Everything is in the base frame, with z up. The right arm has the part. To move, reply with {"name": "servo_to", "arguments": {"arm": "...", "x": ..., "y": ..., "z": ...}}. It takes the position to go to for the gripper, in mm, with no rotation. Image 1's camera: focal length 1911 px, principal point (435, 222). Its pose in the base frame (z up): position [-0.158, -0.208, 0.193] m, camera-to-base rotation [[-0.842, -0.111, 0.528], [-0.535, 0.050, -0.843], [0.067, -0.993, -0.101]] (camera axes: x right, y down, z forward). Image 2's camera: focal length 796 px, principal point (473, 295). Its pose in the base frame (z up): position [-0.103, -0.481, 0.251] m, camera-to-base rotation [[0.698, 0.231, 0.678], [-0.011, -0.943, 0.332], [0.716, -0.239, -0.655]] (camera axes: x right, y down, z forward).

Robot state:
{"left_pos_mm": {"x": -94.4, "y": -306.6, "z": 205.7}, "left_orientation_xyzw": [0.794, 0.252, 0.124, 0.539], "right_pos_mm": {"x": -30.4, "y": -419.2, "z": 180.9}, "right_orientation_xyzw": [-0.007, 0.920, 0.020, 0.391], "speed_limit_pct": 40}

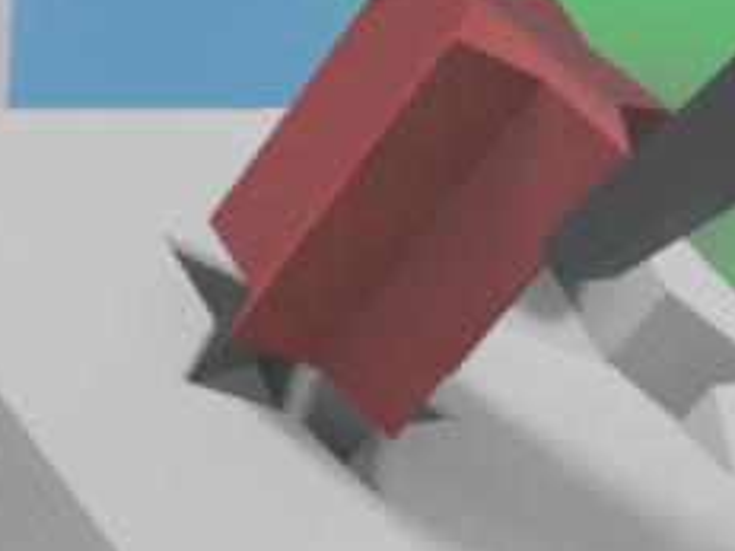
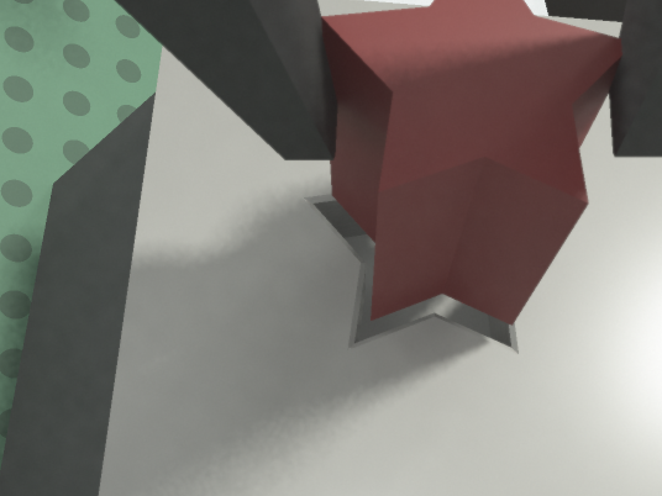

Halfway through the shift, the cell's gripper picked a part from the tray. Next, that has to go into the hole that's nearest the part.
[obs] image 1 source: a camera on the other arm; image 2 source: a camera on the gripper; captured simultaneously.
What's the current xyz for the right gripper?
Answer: {"x": -30.4, "y": -419.2, "z": 180.9}

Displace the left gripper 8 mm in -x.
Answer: {"name": "servo_to", "arguments": {"arm": "left", "x": -102.4, "y": -306.6, "z": 205.7}}

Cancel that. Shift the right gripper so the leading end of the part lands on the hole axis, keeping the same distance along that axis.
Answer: {"name": "servo_to", "arguments": {"arm": "right", "x": -31.1, "y": -418.8, "z": 180.4}}
